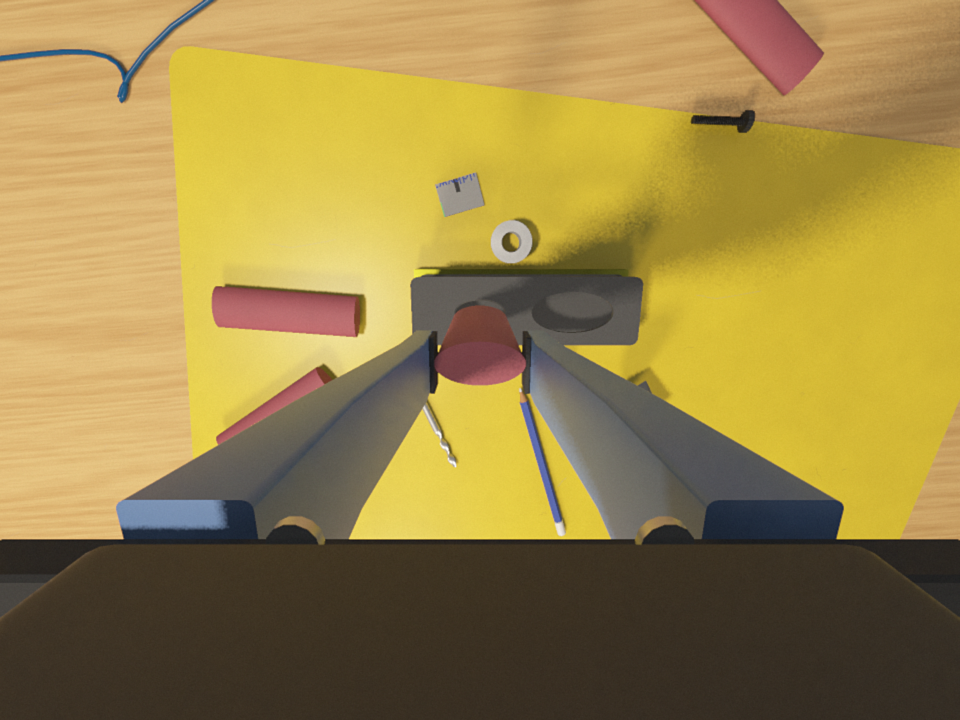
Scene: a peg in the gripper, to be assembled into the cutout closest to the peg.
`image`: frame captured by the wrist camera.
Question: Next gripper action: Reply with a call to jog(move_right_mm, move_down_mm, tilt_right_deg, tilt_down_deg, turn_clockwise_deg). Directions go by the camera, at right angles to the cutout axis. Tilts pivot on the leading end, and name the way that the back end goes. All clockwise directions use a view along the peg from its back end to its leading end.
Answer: jog(0.0, 0.0, 0, 0, 0)

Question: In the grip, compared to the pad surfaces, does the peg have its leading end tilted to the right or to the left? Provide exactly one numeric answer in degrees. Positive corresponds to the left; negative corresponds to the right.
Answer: 0
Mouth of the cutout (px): [479, 312]
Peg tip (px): [480, 318]
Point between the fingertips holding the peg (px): [479, 357]
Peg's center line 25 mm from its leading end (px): [480, 325]
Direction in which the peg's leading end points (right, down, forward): [0.00, -0.25, 0.97]
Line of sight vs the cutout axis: 8°
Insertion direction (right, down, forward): [0.00, -0.25, 0.97]
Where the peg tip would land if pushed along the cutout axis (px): [480, 312]
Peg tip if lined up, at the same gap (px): [479, 318]
